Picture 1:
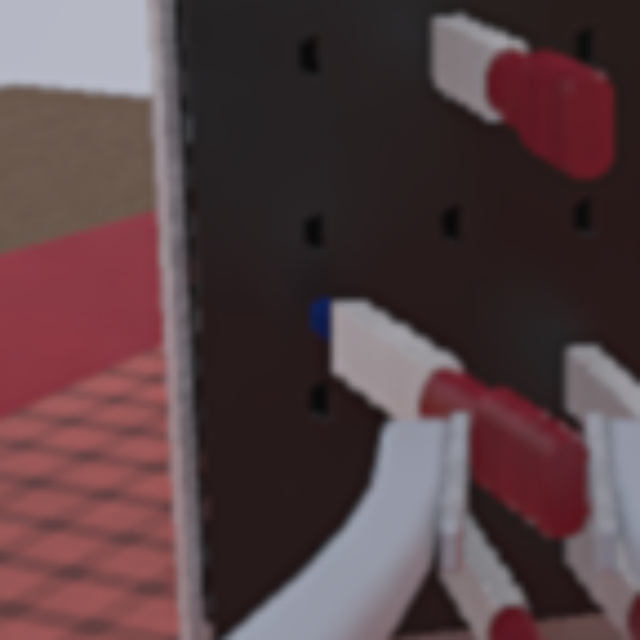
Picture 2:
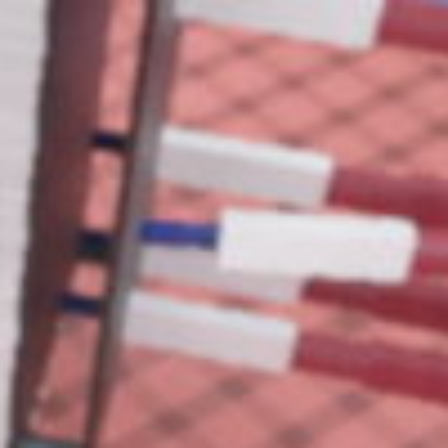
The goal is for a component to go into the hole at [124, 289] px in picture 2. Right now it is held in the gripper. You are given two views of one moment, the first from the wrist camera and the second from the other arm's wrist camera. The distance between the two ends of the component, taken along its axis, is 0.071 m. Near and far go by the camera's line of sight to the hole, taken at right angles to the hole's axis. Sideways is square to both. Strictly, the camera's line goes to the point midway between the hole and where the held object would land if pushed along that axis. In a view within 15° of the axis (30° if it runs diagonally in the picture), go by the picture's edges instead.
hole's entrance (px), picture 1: [319, 400]
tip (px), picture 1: [315, 313]
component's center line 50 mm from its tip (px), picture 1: [476, 425]
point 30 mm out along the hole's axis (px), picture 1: [362, 479]
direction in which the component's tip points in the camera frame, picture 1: [-0.44, -0.22, 0.87]
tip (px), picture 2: [138, 233]
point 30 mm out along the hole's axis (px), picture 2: [311, 326]
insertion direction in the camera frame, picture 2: [-0.97, -0.20, 0.14]
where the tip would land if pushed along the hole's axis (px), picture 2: [132, 232]
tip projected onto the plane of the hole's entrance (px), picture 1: [314, 311]
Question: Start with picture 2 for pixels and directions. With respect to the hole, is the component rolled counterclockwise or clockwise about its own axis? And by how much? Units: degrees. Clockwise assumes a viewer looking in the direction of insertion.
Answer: Can't tell exactly from this view: probably between 10 degrees clockwise and 21 degrees counterclockwise. A closer look or another angle would help.
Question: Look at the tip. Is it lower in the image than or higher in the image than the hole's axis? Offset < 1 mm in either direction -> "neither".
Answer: higher
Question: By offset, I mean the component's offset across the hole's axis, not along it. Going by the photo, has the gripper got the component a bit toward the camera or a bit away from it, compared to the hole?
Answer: A bit toward the camera, 8 mm.
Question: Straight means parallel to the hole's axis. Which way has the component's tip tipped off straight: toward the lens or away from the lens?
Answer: Toward the lens, by 8°.
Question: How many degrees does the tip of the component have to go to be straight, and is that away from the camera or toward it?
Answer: 8°, away from the camera
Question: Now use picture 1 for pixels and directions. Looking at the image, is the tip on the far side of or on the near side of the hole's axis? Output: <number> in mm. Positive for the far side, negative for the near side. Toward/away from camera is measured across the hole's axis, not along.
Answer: -11
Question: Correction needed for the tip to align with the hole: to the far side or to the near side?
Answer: far side
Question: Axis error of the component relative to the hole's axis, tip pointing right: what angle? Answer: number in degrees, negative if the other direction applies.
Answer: -9
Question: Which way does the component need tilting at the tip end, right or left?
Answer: Right
